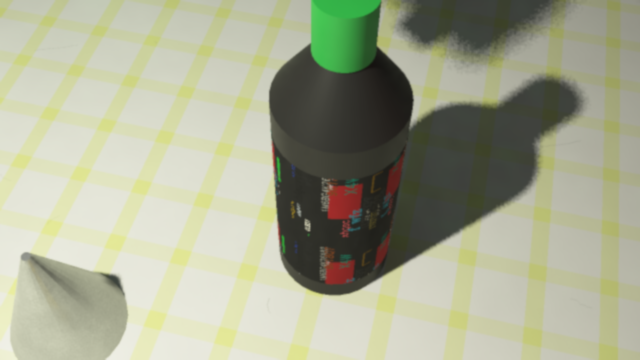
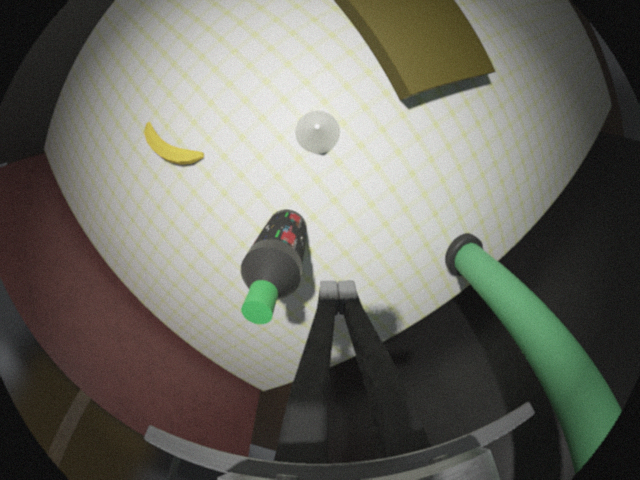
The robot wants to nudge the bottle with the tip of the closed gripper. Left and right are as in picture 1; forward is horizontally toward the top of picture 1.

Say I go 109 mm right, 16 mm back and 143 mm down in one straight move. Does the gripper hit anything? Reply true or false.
true
